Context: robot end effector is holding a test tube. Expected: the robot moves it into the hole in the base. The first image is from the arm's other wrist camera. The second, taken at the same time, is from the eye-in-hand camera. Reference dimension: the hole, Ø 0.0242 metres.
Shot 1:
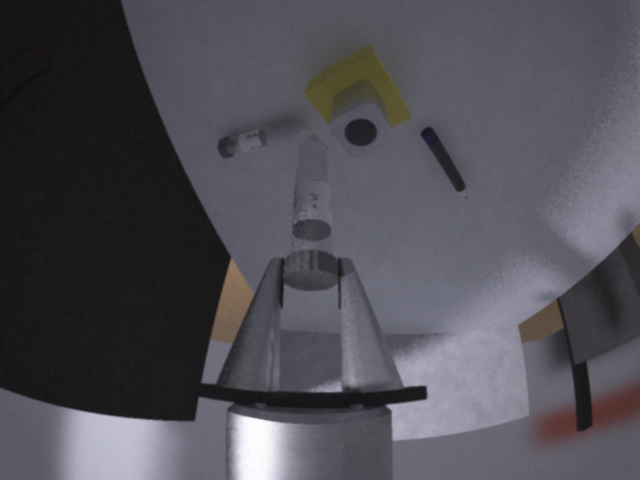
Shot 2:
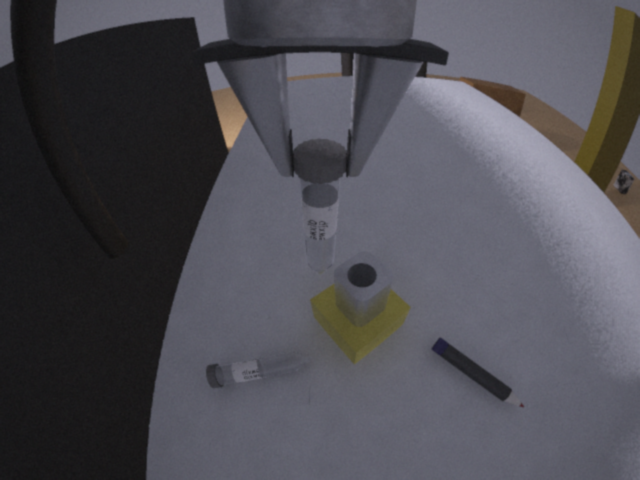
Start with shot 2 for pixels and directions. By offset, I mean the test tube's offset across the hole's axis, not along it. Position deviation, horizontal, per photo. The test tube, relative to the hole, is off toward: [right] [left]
Left

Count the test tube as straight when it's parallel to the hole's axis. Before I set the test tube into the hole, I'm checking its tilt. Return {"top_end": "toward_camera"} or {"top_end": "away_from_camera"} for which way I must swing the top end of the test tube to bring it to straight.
{"top_end": "away_from_camera"}

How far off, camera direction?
2 mm too close to the camera.

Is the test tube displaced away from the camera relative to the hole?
No

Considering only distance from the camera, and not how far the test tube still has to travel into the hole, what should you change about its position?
Move it farther from the camera

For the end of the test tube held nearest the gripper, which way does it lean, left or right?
right
